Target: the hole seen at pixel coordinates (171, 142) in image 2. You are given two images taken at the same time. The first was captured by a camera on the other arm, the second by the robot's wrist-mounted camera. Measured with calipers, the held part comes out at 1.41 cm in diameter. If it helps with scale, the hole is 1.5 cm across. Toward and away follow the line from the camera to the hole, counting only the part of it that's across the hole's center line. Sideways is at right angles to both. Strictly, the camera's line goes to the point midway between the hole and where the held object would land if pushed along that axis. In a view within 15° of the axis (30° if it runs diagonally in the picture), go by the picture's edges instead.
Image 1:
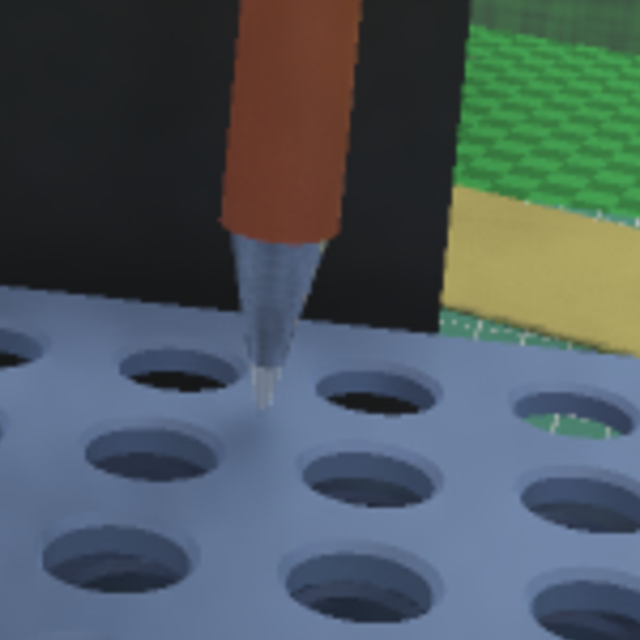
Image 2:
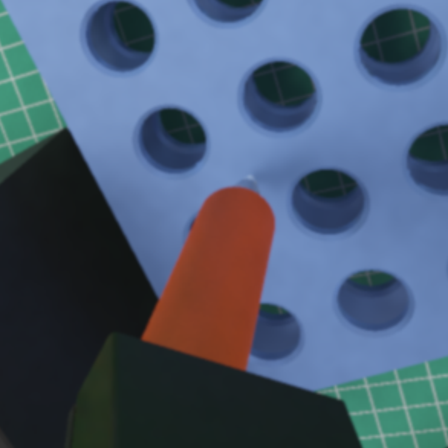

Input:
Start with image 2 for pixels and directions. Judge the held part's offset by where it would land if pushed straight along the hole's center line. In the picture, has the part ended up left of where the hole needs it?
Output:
No
